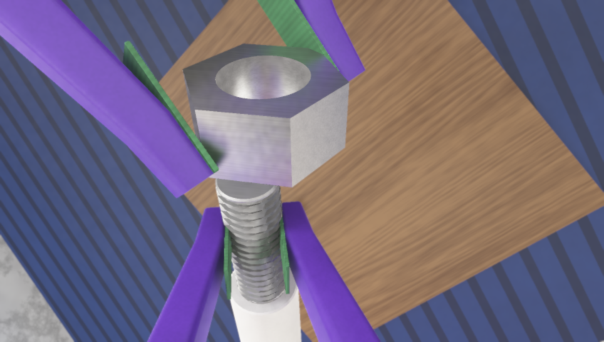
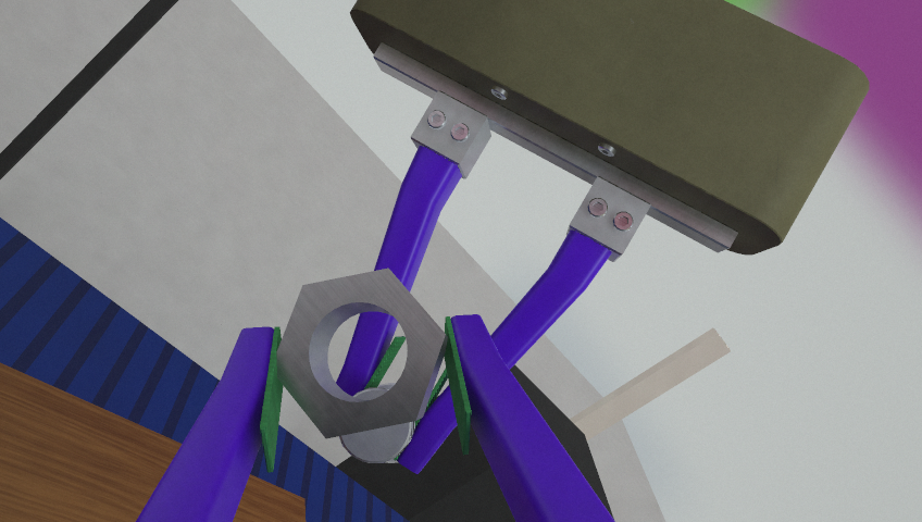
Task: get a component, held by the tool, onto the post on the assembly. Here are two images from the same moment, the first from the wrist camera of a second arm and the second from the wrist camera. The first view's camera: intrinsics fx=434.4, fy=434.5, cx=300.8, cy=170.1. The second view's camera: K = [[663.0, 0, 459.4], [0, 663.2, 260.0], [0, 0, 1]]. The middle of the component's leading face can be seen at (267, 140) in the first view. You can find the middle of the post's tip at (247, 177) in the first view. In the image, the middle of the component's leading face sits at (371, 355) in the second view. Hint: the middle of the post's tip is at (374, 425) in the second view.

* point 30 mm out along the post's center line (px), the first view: (234, 91)
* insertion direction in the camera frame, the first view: [0.03, 0.74, 0.67]
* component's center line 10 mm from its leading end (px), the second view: (363, 353)
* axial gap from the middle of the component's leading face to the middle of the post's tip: 24.5 mm
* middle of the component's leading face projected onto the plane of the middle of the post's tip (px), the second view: (381, 363)
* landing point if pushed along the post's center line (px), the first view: (274, 210)
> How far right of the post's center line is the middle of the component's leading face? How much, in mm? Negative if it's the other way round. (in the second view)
1.4
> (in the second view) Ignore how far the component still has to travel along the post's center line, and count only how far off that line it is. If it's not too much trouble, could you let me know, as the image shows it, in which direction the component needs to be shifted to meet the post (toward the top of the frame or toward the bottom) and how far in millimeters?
Toward the bottom of the frame, 16.2 mm
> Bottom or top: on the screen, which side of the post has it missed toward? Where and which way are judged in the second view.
top
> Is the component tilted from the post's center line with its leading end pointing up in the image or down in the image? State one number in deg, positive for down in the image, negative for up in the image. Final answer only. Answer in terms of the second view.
-2.1
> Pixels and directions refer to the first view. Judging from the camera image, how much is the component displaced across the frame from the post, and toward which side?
6.7 mm toward the right
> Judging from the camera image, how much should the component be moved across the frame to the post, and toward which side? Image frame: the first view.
6.7 mm toward the left
